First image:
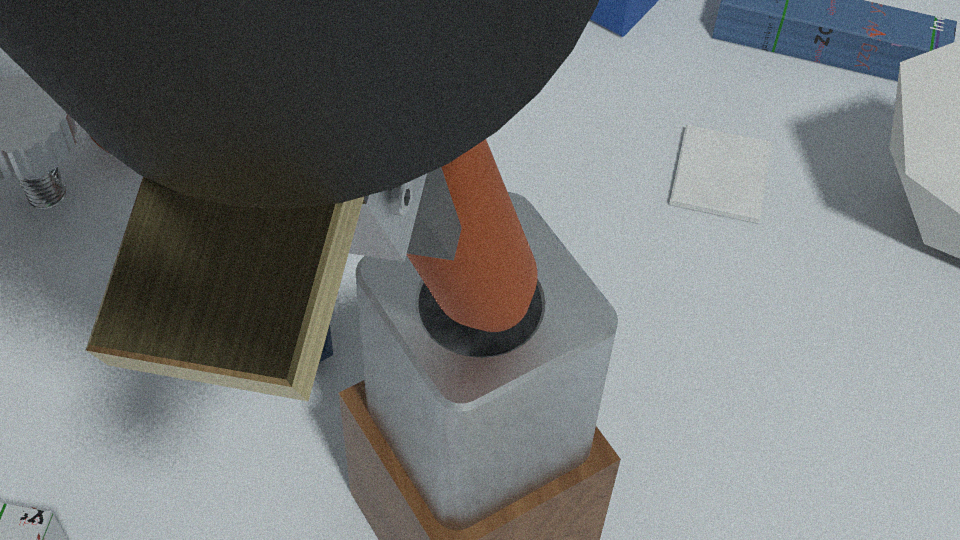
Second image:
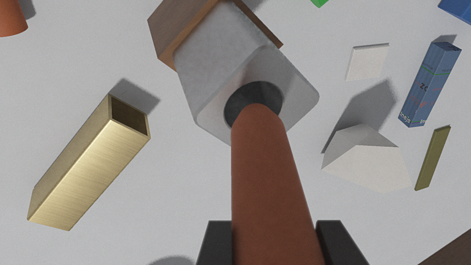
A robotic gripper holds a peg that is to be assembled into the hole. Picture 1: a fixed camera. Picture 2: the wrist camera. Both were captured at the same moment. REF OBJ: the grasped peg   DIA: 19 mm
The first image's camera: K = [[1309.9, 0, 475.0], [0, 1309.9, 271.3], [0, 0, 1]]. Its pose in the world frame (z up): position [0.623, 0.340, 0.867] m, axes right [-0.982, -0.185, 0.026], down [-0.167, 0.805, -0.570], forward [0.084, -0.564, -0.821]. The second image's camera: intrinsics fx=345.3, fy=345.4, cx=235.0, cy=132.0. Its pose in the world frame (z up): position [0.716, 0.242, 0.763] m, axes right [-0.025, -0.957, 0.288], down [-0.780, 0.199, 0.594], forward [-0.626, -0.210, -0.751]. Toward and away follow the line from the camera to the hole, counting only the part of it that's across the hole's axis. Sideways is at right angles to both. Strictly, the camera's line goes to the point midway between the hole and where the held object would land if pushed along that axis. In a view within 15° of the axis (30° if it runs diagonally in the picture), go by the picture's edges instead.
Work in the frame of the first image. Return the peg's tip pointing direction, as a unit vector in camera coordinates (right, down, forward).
[0.19, 0.36, 0.92]
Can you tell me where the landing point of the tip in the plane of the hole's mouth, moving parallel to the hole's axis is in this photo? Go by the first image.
(495, 305)
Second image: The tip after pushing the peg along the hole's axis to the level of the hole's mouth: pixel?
(253, 115)
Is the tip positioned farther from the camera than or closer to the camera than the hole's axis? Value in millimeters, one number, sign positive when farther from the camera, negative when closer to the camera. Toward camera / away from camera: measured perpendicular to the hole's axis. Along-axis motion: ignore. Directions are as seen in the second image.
2.5
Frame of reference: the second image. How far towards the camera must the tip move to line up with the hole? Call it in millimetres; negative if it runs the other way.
2.5
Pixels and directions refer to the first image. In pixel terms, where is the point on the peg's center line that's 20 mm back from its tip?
(475, 259)
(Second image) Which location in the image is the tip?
(255, 119)
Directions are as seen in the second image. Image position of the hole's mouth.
(254, 109)
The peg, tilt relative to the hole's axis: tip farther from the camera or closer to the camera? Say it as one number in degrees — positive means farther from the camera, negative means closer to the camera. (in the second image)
15.6
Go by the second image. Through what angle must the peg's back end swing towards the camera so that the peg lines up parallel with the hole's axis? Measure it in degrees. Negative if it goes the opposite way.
-15.6
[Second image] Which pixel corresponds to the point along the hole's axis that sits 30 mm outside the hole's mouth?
(286, 161)
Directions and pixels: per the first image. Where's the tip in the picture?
(495, 299)
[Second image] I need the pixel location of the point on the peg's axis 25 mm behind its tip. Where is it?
(261, 155)
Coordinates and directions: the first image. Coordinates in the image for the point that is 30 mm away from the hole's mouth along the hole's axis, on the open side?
(485, 203)
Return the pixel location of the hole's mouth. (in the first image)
(480, 301)
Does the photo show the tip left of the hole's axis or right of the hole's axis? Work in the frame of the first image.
right
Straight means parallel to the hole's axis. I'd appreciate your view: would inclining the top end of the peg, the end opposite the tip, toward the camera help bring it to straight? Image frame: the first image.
No
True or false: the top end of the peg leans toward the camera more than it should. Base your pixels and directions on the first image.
True
